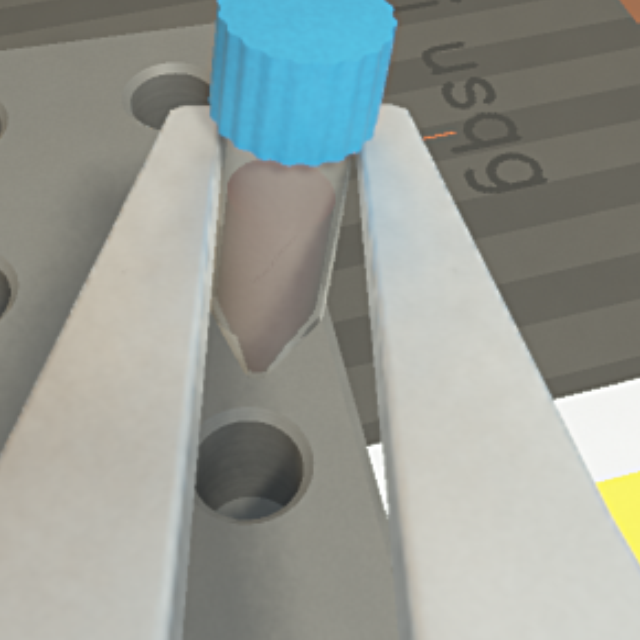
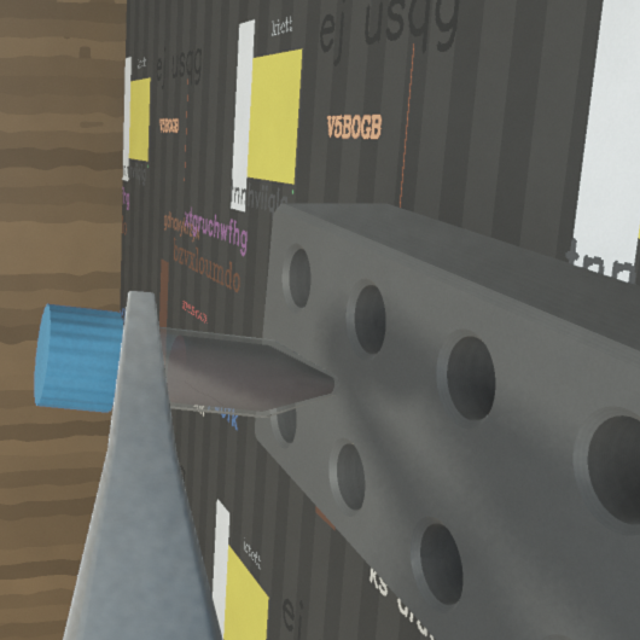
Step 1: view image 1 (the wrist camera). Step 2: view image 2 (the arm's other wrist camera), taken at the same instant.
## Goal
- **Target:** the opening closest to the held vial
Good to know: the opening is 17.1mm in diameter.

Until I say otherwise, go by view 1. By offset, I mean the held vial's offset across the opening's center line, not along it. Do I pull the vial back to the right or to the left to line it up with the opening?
left
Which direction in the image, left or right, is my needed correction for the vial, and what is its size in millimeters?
Left, 1.9 mm
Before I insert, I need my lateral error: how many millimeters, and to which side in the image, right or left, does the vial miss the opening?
1.9 mm, right
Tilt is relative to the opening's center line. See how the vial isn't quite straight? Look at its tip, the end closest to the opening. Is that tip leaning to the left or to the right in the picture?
Left
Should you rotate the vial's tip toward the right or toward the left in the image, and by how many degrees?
Toward the right, 7°
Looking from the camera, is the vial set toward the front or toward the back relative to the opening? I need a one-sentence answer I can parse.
It is set toward the front.
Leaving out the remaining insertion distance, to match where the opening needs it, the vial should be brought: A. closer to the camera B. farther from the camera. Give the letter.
B
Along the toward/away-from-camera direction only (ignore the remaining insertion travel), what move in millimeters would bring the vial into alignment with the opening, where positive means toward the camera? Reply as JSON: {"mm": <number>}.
{"mm": -3.9}
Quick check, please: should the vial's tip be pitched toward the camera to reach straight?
No
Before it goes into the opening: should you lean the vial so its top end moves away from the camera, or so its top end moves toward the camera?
toward
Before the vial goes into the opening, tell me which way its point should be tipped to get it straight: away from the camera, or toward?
Away
